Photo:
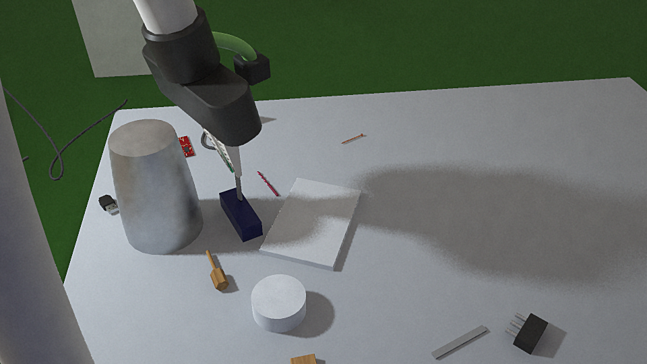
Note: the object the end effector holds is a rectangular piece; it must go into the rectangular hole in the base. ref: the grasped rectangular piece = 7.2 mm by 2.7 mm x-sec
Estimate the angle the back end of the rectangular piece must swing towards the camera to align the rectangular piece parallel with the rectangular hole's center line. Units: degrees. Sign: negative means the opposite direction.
-1
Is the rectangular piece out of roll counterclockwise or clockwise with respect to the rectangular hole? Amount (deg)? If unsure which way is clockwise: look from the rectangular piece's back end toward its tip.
Can't tell exactly from this view: probably between 20° clockwise and 41° counterclockwise. I'd look again from closer, or from another side.
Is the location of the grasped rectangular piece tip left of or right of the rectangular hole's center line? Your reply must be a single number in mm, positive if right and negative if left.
0.0
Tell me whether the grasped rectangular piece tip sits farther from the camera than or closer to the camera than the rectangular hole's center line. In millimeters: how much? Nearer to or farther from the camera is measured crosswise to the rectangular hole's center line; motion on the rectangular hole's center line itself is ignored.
0.1 mm farther
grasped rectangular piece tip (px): [240, 198]
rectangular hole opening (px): [240, 199]
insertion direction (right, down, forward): [-0.01, 0.76, 0.65]
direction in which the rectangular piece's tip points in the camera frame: [-0.02, 0.75, 0.66]
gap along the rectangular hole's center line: 1.4 mm
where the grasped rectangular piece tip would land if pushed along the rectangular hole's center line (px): [240, 199]
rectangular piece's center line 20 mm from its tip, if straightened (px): [238, 186]
